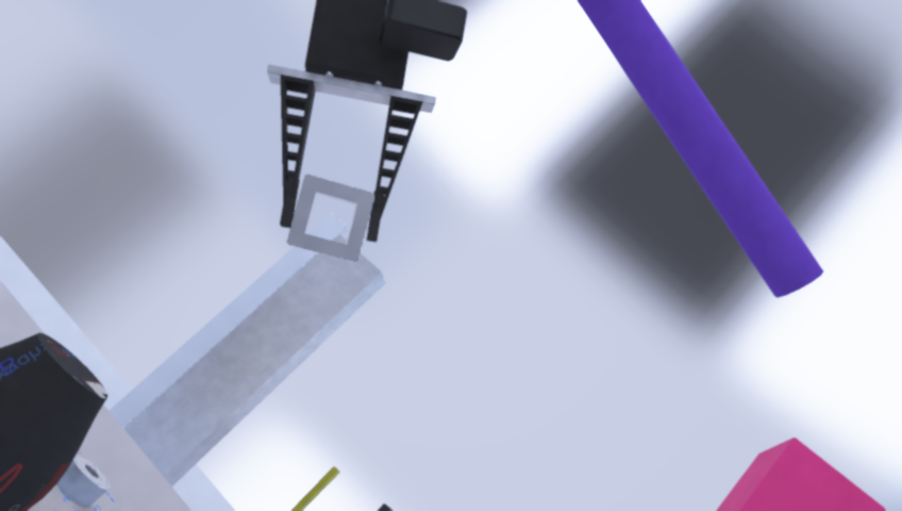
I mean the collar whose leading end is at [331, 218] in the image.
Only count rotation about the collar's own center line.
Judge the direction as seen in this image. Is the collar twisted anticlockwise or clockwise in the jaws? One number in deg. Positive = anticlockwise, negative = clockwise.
-5.6
